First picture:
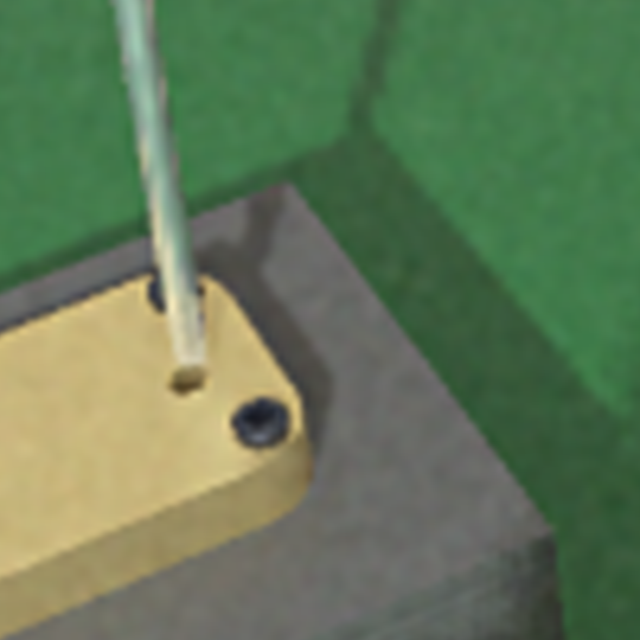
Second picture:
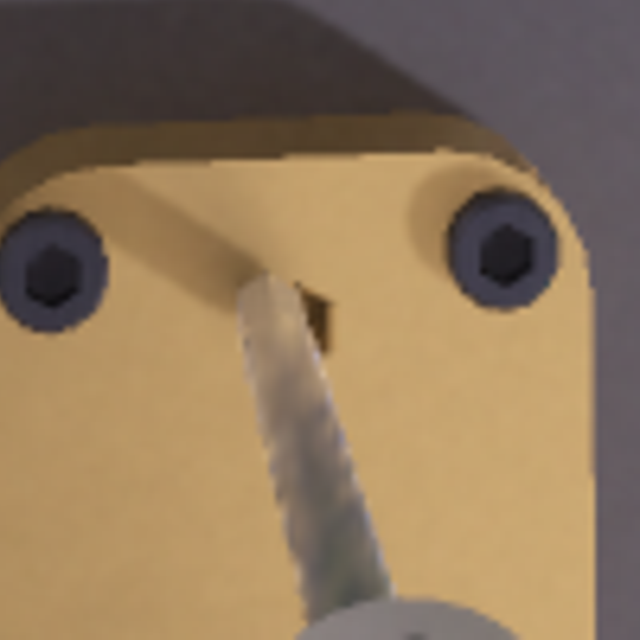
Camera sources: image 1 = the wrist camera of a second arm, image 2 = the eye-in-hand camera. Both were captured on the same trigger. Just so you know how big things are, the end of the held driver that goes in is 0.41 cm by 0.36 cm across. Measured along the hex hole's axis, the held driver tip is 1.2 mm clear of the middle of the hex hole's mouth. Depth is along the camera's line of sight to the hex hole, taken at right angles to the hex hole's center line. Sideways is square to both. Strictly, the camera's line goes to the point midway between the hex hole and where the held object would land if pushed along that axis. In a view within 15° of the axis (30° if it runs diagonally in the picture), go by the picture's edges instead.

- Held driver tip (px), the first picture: (193, 357)
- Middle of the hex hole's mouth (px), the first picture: (187, 379)
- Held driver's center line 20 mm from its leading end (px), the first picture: (168, 213)
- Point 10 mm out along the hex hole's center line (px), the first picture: (171, 313)
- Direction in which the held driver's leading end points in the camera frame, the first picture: [0.07, 0.76, 0.65]
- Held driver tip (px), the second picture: (266, 308)
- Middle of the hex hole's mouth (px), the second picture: (293, 329)
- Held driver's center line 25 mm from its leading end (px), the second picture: (301, 430)
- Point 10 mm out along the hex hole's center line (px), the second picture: (319, 387)
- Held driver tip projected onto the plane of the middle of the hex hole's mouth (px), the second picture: (263, 301)
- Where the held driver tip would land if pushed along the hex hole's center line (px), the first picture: (194, 364)
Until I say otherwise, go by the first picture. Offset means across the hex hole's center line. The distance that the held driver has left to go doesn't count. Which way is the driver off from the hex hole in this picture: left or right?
right
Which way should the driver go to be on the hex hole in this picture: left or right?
left
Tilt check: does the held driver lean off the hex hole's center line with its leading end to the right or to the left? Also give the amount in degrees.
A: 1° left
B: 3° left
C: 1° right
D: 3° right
B
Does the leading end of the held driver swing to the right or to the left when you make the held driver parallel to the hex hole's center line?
Right
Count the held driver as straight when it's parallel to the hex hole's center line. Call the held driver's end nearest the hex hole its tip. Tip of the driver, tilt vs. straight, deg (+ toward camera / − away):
4°
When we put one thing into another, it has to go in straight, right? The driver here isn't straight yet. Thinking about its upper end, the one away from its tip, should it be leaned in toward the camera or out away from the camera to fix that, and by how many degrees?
In toward the camera, 4 degrees.
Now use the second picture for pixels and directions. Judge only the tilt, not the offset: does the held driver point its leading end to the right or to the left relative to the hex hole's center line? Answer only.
Right
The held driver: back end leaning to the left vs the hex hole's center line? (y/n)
Yes
